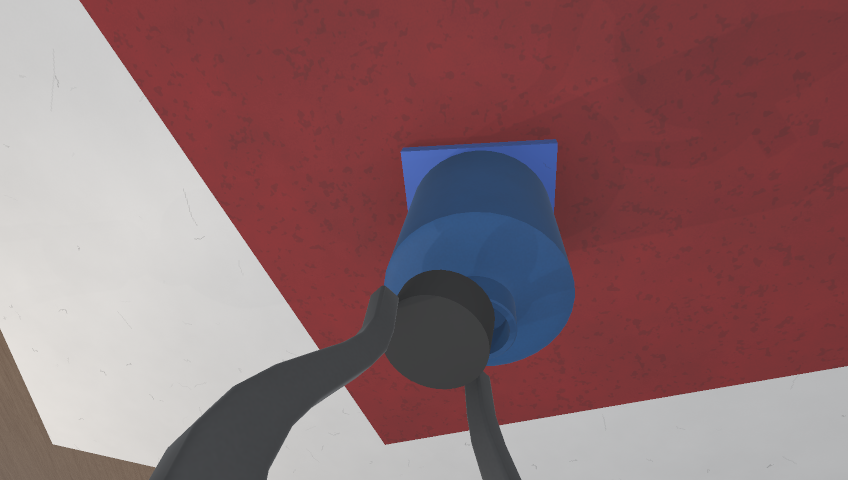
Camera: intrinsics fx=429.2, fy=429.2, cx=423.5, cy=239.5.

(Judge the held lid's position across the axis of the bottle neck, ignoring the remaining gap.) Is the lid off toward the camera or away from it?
toward
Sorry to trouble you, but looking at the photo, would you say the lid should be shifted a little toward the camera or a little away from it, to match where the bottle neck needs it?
away
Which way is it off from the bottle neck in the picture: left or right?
Left
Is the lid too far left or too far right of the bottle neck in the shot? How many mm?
Left, 10.9 mm
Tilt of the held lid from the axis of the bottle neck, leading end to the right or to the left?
Right
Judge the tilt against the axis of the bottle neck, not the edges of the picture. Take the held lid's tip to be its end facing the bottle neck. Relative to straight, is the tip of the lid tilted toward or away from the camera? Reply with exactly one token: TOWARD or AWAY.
AWAY
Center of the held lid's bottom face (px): (444, 314)
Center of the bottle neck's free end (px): (475, 330)
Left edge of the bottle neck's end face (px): (436, 326)
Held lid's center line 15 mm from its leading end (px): (434, 340)
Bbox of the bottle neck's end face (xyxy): [436, 299, 515, 359]
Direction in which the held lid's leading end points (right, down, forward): [0.24, -0.38, 0.89]
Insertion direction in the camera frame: [0.13, -0.49, 0.87]
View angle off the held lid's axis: 34°
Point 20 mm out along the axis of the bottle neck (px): (473, 374)
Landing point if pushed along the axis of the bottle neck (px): (445, 309)
